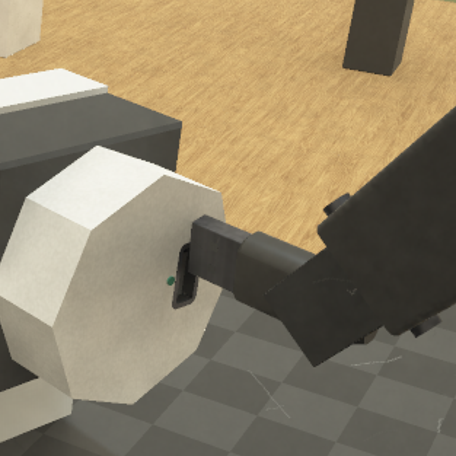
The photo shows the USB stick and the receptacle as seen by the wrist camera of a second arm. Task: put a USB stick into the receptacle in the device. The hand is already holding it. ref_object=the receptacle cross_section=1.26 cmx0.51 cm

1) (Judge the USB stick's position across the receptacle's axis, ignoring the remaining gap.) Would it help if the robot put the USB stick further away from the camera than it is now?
Yes
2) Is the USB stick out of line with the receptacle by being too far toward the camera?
Yes
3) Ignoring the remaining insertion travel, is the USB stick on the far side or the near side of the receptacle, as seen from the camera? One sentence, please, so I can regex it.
It is on the near side.
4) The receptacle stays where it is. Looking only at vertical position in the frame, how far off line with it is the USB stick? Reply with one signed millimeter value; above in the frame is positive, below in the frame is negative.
+6 mm
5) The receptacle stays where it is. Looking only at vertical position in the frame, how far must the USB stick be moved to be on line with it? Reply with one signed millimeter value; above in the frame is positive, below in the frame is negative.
-6 mm
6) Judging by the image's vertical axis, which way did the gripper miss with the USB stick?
Up
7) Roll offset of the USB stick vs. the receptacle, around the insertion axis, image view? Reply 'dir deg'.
ccw 9.1
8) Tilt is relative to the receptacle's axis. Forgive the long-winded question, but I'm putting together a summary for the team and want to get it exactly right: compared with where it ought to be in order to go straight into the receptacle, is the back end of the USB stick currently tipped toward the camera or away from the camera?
Away
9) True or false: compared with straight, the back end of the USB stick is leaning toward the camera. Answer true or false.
false
